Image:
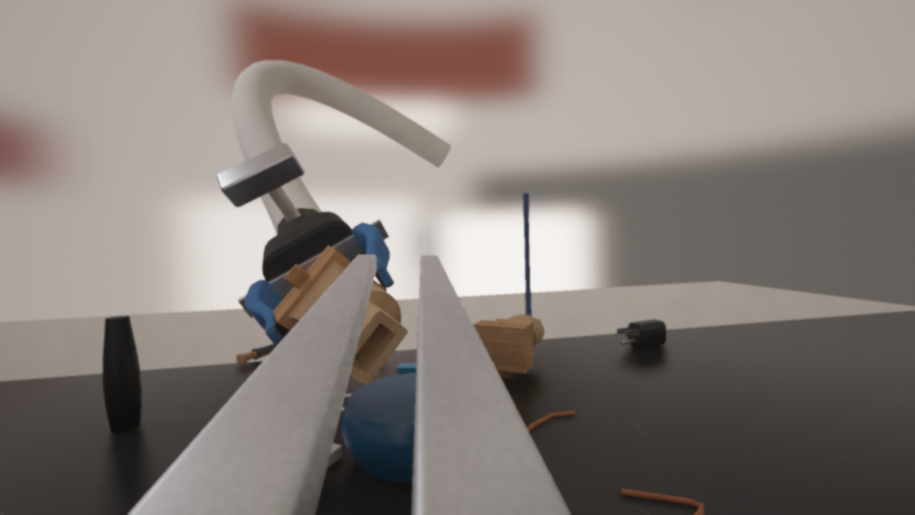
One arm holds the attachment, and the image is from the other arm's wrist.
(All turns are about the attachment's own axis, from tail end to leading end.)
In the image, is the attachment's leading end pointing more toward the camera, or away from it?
Toward
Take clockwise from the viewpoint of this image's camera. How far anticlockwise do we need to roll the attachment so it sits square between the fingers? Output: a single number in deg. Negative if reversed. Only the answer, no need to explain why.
-20
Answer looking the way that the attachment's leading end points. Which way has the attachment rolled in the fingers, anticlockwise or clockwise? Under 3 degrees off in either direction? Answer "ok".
Clockwise
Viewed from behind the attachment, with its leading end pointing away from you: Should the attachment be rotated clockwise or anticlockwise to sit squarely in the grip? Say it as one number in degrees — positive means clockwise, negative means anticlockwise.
-20
